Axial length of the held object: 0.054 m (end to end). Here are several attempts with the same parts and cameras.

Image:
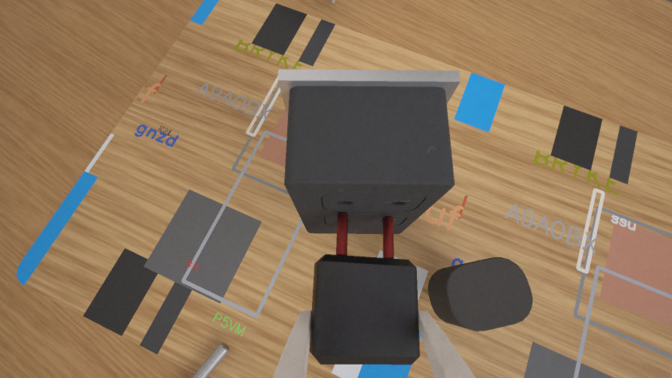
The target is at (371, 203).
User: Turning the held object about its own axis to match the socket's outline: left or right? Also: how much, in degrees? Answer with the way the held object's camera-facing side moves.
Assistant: 12° left

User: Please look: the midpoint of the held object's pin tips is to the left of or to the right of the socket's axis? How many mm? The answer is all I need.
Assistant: 2.2 mm left

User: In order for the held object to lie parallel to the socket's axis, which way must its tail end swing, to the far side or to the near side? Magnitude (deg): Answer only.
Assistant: 2° to the far side

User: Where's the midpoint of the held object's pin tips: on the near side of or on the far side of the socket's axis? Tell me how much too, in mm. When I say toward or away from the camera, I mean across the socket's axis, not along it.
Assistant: 15.5 mm to the far side
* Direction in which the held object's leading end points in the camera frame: [0.04, -0.95, 0.32]

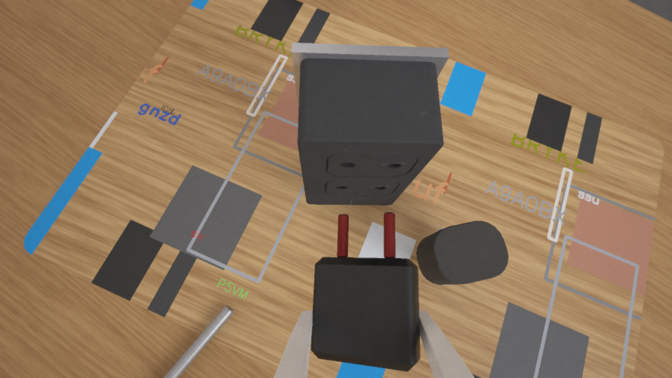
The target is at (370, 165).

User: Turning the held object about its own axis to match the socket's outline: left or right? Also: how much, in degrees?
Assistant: 26° right

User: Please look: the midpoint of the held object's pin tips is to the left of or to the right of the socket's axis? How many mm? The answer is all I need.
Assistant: 2.4 mm left

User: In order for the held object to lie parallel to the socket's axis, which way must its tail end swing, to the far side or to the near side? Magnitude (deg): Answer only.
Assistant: 2° to the near side

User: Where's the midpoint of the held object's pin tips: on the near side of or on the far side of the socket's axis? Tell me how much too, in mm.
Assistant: 1.3 mm to the far side
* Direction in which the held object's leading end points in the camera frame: [0.03, -0.97, 0.24]

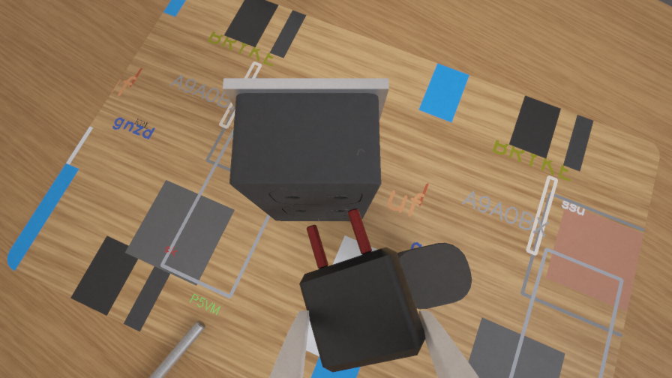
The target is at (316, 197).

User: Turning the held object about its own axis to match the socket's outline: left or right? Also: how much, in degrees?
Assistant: 25° right

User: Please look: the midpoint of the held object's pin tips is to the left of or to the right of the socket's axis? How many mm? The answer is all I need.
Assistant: 5.9 mm right

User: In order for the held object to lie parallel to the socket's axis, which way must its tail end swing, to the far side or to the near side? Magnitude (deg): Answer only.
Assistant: 1° to the far side

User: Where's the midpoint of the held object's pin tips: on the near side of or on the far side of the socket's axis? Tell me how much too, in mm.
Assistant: 0.1 mm to the far side
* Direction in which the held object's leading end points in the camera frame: [-0.30, -0.93, 0.22]

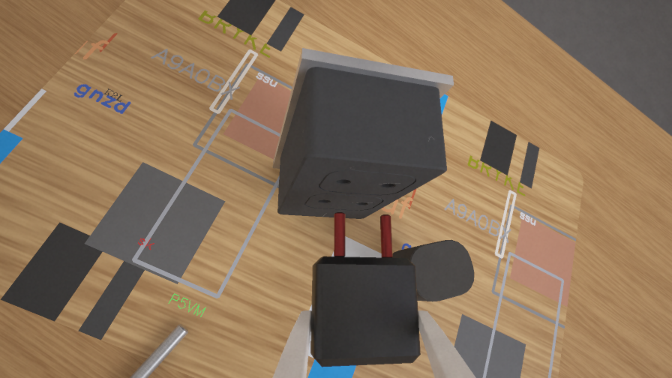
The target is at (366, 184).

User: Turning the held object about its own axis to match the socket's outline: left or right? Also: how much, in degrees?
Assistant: 4° right

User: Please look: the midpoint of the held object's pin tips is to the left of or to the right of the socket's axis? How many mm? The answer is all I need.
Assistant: 1.6 mm left

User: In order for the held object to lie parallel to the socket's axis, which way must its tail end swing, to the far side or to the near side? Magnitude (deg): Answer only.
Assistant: 1° to the near side

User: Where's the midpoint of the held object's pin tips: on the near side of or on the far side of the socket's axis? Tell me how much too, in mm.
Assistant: 3.9 mm to the far side
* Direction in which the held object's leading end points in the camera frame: [0.01, -0.96, 0.28]

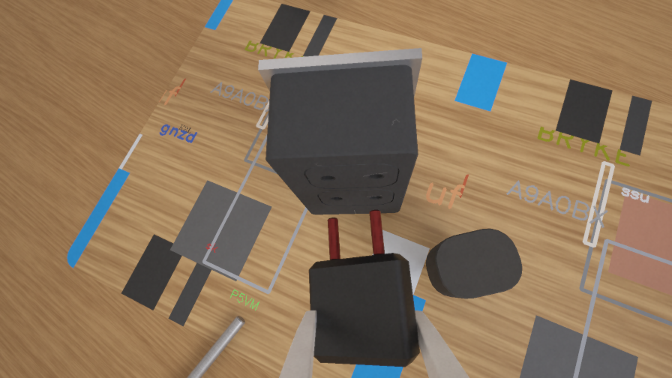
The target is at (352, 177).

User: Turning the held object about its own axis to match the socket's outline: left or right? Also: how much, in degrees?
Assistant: 23° right

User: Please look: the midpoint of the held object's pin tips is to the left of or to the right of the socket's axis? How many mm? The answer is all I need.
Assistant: 0.2 mm right

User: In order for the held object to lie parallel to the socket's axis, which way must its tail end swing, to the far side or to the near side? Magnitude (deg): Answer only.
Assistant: 0°

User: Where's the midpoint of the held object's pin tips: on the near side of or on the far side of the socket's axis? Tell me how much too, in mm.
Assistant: 7.1 mm to the far side
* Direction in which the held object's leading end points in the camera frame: [-0.06, -0.95, 0.29]

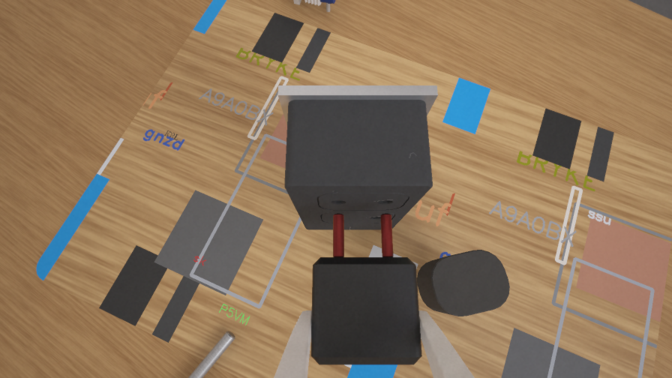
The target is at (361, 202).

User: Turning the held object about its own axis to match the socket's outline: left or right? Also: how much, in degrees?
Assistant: 0°

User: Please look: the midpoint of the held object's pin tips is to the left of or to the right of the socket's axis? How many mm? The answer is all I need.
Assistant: 0.0 mm

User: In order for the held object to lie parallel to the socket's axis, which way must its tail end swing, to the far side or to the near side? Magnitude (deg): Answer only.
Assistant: 0°

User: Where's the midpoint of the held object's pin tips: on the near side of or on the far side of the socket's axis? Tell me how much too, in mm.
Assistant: 0.0 mm
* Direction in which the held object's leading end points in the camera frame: [0.00, -0.96, 0.29]

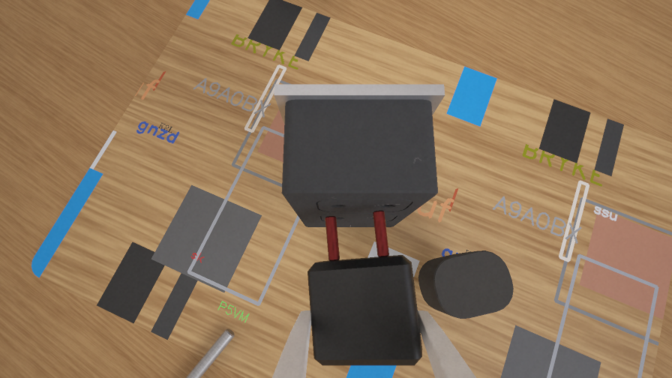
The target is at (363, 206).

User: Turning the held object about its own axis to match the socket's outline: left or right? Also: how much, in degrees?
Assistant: 15° right

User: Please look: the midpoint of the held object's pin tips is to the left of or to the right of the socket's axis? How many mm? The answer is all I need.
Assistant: 3.6 mm left

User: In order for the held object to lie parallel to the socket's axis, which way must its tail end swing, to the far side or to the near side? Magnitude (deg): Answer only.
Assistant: 4° to the near side
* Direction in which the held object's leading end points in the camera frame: [-0.09, -0.98, 0.16]

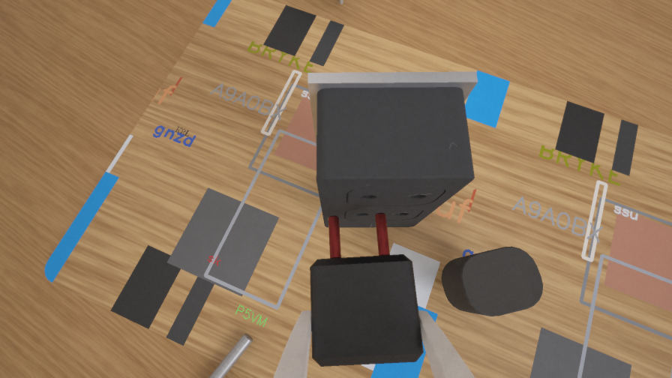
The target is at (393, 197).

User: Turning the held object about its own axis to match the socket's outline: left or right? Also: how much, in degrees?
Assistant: 2° right

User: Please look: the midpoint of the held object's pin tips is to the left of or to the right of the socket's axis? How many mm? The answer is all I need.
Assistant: 14.6 mm left

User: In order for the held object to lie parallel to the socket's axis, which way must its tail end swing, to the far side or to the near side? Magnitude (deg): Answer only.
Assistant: 2° to the far side

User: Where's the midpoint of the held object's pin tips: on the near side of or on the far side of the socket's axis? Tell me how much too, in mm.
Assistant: 7.5 mm to the far side
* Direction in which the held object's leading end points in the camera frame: [-0.05, -0.94, 0.33]
